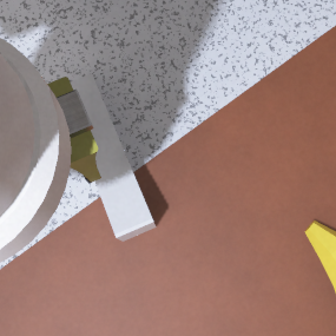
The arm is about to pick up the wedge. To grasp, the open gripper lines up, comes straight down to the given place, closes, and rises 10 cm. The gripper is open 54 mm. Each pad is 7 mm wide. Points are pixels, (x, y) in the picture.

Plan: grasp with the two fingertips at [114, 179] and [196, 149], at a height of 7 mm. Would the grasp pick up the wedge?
No.
